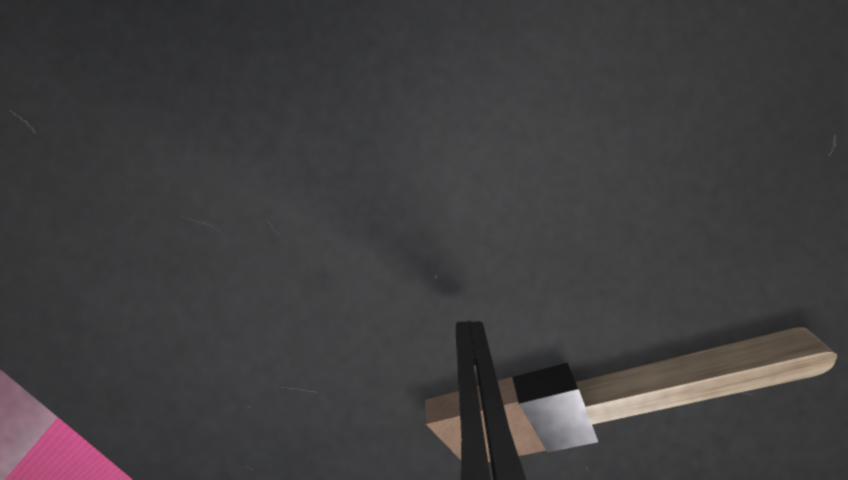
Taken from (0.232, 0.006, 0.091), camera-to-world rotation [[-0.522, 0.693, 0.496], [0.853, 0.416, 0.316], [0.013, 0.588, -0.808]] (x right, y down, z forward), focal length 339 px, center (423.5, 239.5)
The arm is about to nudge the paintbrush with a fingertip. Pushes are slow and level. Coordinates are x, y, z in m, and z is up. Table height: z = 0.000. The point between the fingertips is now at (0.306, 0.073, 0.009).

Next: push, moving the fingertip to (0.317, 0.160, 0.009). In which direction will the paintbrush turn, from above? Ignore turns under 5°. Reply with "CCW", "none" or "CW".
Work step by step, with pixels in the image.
The push goes from (468, 324) to (608, 401).
In the image, it goes mostly right.
The center of mass is at (571, 406). Projected to the push's height, it's at (573, 411).
The push's line passes above the center of mass.
Pushing right, above the center of mass, turns it clockwise.
Answer: CW
